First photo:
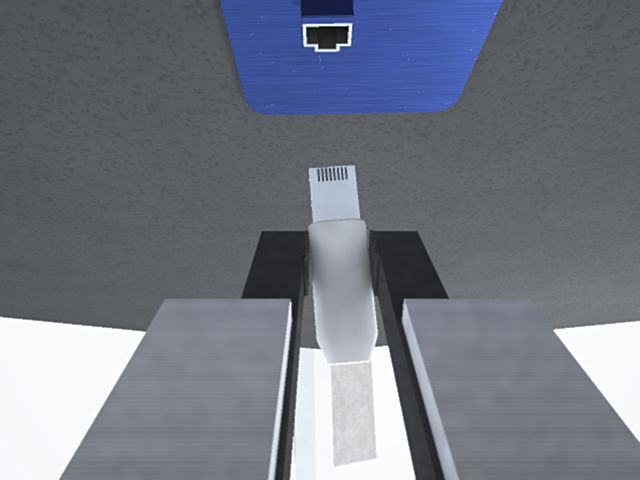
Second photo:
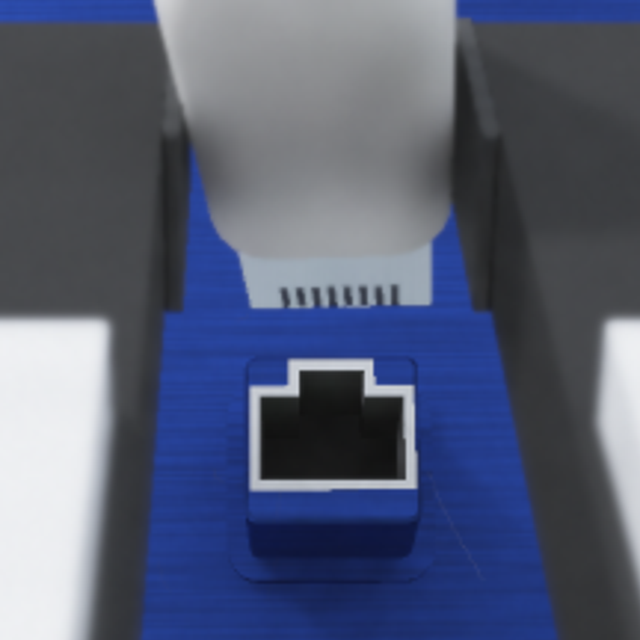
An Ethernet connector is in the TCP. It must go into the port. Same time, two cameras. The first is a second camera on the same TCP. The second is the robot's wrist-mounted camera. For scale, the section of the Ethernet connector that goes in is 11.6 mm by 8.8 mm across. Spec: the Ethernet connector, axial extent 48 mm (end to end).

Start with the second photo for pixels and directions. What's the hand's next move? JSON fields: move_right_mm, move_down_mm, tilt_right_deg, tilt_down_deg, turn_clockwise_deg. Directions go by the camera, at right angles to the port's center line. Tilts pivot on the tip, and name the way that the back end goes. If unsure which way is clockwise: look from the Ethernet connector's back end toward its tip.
{"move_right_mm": 0.0, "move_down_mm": 1.3, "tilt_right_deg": 3, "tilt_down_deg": 3, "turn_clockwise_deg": 0}
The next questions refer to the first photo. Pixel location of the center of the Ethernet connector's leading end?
[331, 171]
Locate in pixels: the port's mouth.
[327, 35]
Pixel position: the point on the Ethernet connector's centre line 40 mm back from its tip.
[345, 326]
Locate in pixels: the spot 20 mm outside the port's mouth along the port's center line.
[329, 94]
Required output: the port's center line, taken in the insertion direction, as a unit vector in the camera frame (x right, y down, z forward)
[-0.02, -0.95, 0.32]
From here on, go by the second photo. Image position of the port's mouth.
[332, 437]
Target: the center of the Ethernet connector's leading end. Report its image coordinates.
[340, 260]
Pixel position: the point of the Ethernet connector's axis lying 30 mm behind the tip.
[316, 54]
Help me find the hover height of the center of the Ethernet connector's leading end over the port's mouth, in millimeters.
42.7 mm
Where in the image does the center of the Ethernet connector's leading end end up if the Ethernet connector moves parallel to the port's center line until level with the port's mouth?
[332, 421]
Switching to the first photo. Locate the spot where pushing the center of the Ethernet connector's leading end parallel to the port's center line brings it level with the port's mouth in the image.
[327, 38]
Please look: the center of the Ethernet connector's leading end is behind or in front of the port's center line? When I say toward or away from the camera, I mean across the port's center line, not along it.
behind
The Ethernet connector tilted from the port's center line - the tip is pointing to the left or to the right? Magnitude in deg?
left, 3°
